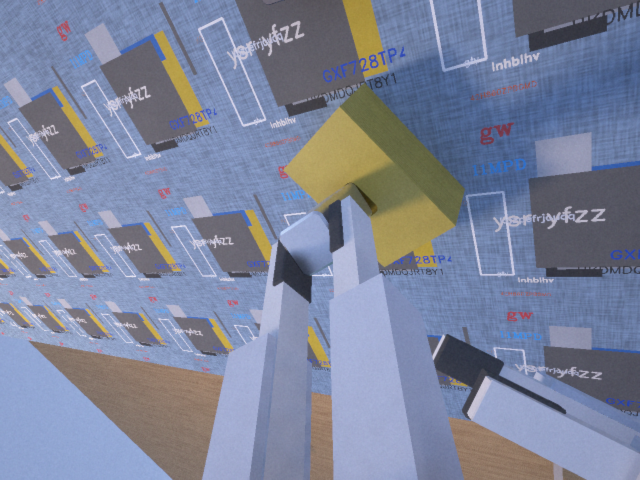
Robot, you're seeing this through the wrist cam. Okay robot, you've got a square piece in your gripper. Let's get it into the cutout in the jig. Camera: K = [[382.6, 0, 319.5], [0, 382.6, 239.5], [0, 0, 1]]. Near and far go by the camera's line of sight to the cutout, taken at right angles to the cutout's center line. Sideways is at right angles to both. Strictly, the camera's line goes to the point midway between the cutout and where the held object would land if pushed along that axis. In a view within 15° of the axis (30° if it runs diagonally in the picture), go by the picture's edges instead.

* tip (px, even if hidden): (347, 207)
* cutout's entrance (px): (352, 205)
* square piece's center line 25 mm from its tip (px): (338, 217)
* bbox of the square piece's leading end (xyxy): [323, 183, 371, 230]
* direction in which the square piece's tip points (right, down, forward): [0.28, -0.30, 0.91]
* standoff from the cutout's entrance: 5.4 mm
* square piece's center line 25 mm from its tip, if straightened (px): (332, 230)
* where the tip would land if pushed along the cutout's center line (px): (350, 203)
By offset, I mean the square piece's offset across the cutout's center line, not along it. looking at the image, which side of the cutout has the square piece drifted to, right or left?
left
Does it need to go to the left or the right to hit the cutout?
right
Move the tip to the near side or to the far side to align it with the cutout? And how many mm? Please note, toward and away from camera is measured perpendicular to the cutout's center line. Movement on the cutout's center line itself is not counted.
far side, 0.6 mm
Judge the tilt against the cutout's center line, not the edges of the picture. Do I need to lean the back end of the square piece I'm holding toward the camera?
No.
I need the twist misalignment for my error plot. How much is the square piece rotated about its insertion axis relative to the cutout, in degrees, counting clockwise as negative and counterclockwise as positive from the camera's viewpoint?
-8.8°
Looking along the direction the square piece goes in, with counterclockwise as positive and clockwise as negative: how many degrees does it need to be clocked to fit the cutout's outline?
8.8°
